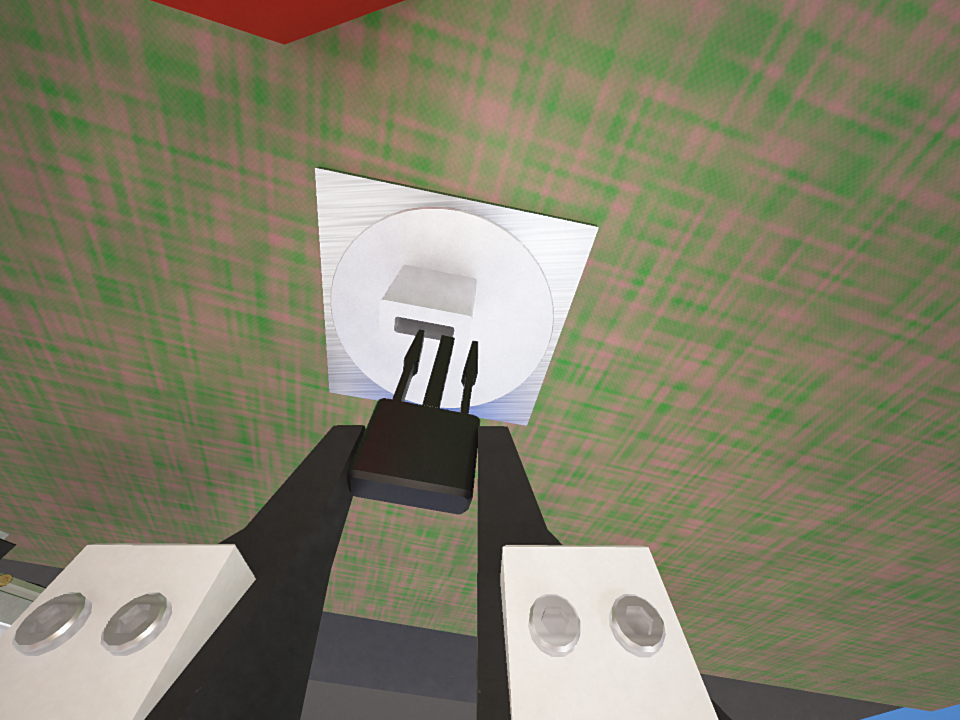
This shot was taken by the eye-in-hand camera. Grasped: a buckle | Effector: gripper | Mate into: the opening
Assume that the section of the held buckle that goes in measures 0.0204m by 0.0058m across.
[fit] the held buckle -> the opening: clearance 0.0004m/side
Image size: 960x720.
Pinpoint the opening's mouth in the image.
(424, 329)

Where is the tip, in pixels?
(447, 342)

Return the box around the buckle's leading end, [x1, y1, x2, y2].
[416, 329, 478, 356]

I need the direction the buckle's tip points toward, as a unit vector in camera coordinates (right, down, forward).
[0.08, -0.62, 0.78]

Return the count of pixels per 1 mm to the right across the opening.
2.9

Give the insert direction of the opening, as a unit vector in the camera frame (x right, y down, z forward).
[0.04, -0.56, 0.83]

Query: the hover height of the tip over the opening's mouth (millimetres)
17.4 mm

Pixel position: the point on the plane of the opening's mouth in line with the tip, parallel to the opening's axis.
(453, 316)

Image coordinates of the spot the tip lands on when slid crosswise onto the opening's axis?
(414, 356)

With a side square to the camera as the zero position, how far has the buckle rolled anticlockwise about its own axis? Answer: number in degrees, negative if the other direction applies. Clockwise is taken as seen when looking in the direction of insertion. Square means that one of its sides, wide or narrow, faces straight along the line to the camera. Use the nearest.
4

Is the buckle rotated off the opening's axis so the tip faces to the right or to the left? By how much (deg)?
0°

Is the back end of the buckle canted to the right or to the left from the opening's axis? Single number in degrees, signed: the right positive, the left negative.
0

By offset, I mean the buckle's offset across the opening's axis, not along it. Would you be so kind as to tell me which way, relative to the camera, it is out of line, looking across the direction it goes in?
Toward the camera

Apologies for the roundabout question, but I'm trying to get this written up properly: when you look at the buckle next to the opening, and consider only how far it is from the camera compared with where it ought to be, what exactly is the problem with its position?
It's too close to the camera

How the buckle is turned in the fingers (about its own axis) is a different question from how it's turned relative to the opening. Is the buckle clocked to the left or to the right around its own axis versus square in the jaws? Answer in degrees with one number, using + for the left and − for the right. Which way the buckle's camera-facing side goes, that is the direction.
-10

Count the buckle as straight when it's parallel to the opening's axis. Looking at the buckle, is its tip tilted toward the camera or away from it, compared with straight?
toward

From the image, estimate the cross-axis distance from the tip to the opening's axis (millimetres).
11.9 mm
